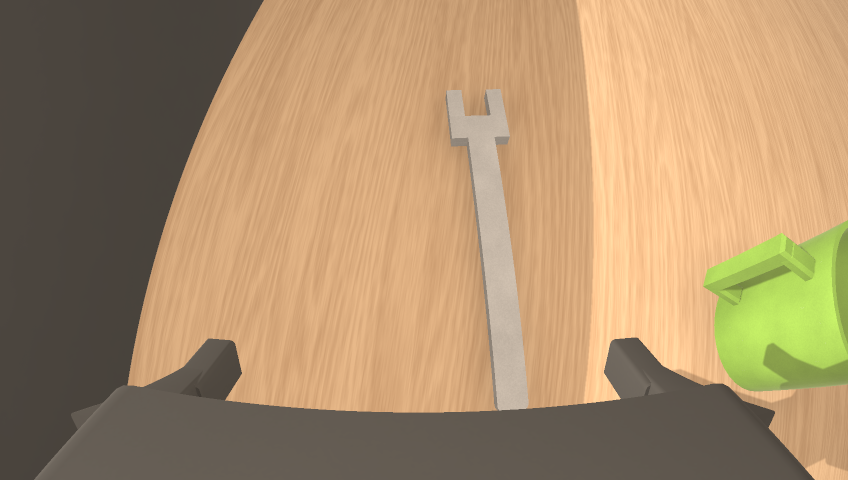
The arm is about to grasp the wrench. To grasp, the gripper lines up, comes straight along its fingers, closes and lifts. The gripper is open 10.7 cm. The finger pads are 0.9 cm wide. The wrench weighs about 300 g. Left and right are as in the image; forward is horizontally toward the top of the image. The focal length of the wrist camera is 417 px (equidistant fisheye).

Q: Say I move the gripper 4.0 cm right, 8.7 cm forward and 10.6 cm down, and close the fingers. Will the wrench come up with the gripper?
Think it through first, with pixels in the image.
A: Open fingertips: (399, 214) and (579, 214)
Their height above the table: 0.8 cm
Way in: clear.
The fingers overlap it by 0.6 cm from their tips.
Width at the pads: 1.6 cm
Once gripped, the pads press on it about 5° from head-on.
Weight: about 300 g
Center of mass: (491, 218)
The pads can hold that.
Answer: Yes.

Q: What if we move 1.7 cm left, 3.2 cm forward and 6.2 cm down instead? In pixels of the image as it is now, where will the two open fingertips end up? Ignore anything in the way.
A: (266, 293) and (506, 294)

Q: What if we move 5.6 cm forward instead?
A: (259, 182) and (587, 181)
